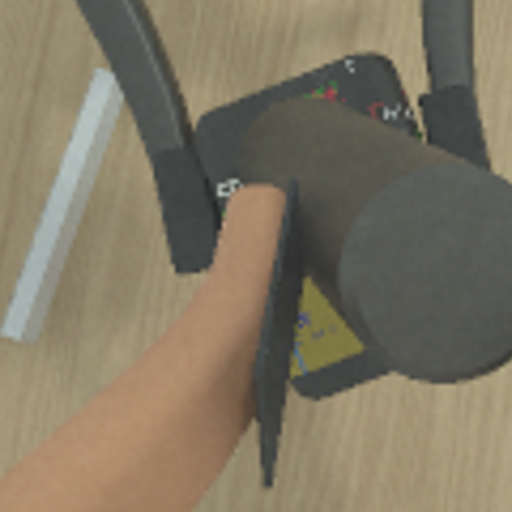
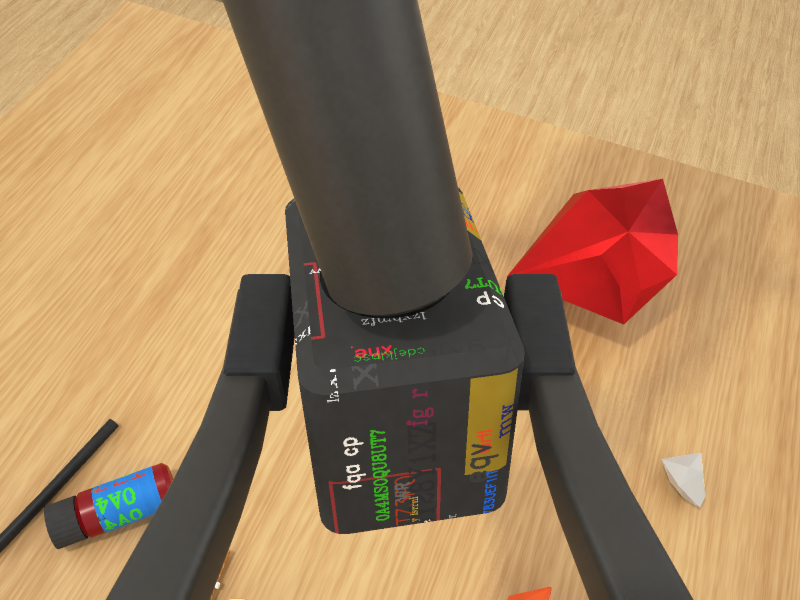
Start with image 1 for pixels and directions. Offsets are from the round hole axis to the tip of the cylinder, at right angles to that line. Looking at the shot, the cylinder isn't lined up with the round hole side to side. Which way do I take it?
Right
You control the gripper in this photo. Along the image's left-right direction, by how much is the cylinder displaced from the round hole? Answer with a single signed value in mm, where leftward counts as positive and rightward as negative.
+4.0 mm
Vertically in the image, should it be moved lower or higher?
Lower
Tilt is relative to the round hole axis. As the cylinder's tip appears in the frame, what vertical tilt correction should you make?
Tip tilted down
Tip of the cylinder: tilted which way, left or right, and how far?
13° to the left
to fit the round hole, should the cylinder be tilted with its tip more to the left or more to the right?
right
